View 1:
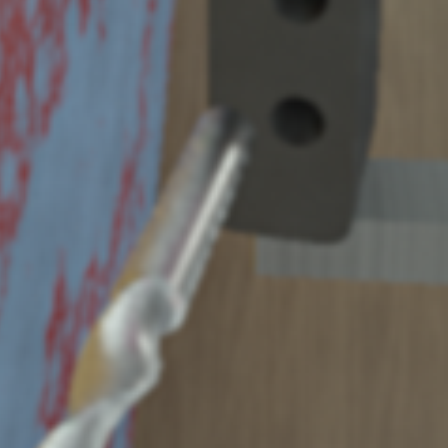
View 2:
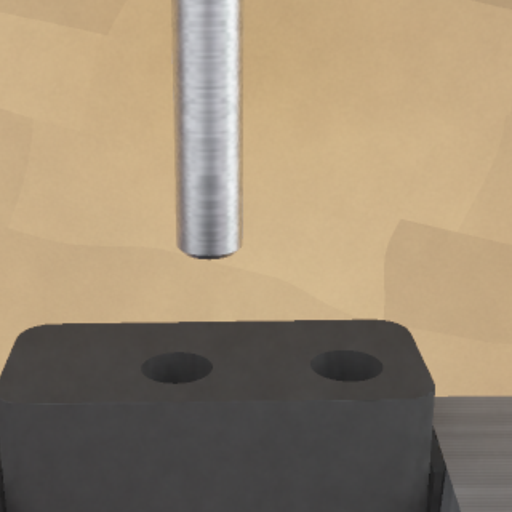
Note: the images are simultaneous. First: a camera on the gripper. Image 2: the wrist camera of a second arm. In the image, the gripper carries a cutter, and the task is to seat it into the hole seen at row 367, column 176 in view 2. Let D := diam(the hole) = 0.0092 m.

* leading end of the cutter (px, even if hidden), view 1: x=227, y=130
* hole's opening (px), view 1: x=297, y=121
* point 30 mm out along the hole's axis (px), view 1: x=258, y=226
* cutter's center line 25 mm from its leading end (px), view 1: x=185, y=221
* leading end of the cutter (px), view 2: x=209, y=250
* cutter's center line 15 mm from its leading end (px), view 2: x=208, y=138
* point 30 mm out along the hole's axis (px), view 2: x=170, y=136
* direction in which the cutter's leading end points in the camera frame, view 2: [0.02, 0.93, 0.36]
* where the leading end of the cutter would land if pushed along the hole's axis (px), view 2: x=210, y=339
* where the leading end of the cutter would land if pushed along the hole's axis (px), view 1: x=246, y=91
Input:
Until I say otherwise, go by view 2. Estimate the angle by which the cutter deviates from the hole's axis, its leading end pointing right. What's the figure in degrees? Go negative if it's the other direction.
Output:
0
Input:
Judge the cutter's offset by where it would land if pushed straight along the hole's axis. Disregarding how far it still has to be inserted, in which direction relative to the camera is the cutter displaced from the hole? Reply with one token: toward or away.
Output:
away
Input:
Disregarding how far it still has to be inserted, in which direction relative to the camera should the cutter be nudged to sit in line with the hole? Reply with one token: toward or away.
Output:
toward
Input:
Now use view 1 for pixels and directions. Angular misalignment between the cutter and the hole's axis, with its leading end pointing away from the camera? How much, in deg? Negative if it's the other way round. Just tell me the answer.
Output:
1
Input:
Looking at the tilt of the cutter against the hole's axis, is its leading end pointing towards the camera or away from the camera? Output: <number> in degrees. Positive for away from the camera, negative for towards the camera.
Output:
1
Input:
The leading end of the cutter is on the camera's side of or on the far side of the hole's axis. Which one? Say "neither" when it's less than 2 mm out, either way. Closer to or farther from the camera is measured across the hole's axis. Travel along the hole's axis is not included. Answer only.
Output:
neither
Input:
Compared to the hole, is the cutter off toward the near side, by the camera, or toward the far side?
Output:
Toward the near side, 1.3 mm.
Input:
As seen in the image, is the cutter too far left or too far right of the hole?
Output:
Too far left
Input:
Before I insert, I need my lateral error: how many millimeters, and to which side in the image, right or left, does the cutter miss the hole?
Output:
9.4 mm, left
